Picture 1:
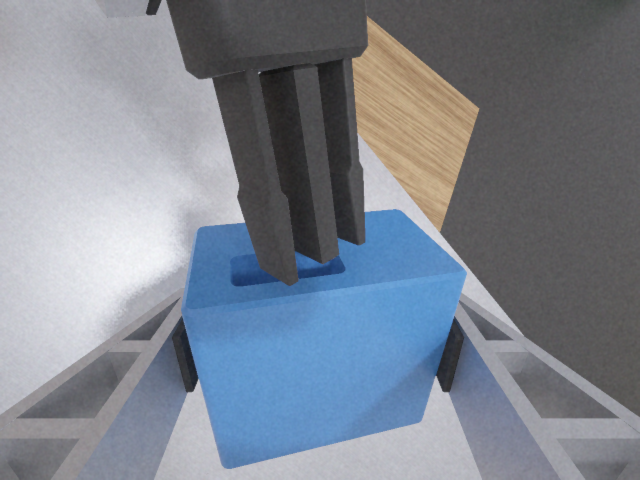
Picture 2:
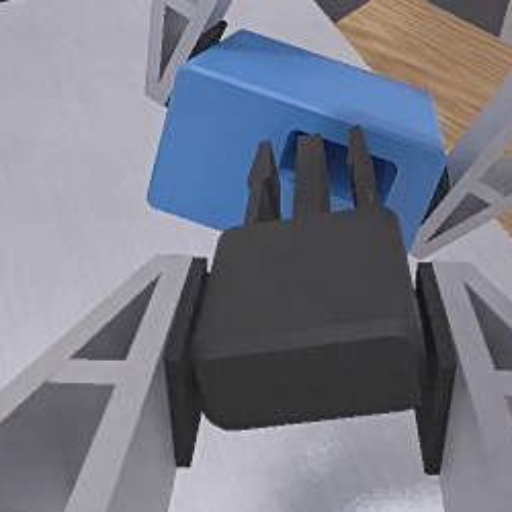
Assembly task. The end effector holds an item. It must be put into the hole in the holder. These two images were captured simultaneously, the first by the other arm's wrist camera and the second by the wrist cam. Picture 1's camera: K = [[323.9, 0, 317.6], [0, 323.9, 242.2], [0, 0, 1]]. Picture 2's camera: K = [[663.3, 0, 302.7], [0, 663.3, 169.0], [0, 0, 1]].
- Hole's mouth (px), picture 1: (287, 264)
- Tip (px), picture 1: (314, 254)
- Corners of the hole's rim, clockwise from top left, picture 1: (230, 256), (333, 245), (348, 272), (230, 287)
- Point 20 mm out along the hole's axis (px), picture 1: (282, 134)
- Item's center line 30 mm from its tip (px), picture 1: (276, 19)
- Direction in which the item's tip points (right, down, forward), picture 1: [0.13, 0.88, 0.46]
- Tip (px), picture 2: (314, 156)
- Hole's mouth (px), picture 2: (336, 170)
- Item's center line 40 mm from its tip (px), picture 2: (310, 337)
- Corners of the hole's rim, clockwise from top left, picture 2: (290, 127), (400, 164), (381, 212), (274, 176)
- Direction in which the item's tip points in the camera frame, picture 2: [0.02, -0.45, 0.89]
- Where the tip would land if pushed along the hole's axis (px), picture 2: (316, 151)
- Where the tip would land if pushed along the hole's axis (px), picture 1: (314, 267)
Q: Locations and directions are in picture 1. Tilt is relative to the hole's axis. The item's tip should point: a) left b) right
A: a
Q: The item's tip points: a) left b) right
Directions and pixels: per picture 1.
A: b
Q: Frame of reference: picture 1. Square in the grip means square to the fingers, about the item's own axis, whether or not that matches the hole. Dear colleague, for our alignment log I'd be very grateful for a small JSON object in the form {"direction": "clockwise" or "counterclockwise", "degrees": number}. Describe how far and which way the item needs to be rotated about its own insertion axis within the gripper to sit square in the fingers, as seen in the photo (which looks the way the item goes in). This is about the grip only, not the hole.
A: {"direction": "clockwise", "degrees": 11}
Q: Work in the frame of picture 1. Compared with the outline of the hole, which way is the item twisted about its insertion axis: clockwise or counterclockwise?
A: It's twisted counterclockwise.
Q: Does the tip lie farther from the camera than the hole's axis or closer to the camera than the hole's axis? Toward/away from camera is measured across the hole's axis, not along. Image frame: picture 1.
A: Closer
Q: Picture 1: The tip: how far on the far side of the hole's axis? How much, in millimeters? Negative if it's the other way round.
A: -1
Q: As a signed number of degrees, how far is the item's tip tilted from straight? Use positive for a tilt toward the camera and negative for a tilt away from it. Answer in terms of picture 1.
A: +4°
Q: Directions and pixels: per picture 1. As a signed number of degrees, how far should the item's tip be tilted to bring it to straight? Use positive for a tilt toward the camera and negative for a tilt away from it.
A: -4°
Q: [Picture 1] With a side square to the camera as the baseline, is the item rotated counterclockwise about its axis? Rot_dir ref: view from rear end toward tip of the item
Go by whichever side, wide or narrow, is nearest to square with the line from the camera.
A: Yes
